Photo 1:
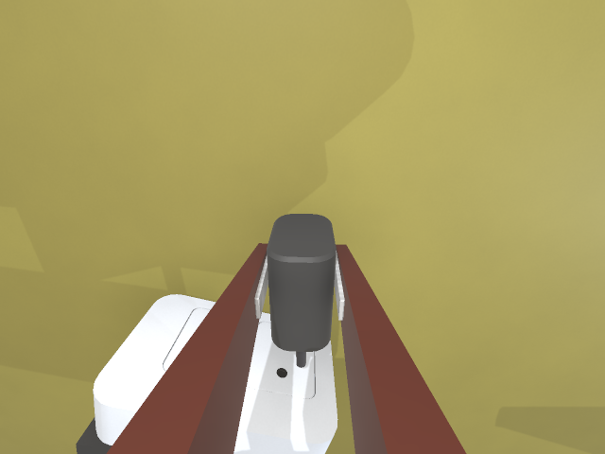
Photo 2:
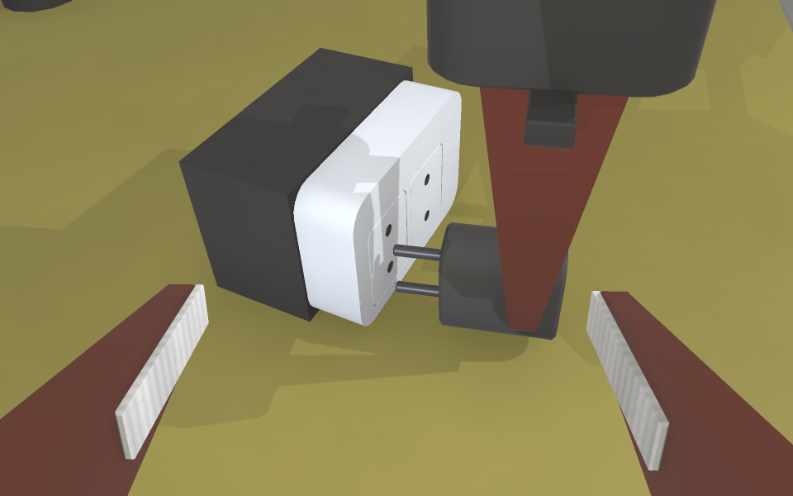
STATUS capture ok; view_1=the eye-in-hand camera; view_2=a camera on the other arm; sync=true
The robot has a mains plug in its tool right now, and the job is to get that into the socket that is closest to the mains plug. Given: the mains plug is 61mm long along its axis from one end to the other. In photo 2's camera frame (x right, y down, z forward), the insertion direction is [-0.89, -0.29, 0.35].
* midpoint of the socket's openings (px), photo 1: (283, 355)
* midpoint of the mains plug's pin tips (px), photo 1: (301, 346)
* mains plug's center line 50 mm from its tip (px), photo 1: (302, 256)
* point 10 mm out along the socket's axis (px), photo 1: (288, 340)
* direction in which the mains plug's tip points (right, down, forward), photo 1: [0.00, 0.91, 0.42]
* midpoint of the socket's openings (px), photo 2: (389, 249)
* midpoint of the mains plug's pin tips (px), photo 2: (395, 268)
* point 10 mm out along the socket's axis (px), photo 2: (413, 256)
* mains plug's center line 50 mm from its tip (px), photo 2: (531, 284)
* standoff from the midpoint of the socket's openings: 6.1 mm
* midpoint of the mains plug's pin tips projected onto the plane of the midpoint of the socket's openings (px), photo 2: (380, 263)
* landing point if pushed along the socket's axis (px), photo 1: (298, 355)

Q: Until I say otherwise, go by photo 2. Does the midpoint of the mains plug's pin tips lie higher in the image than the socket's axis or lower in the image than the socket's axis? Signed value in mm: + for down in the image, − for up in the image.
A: 6.3

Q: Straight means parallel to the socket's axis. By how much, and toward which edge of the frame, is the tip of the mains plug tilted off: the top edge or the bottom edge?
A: 11° toward the bottom edge

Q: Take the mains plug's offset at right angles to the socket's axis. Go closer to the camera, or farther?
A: Farther.

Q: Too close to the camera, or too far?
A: Too close.

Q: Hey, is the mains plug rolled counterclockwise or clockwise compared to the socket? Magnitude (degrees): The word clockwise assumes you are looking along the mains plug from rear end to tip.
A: 0°

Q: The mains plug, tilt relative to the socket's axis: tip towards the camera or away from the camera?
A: towards

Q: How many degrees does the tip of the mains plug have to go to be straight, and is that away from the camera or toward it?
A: 9°, away from the camera
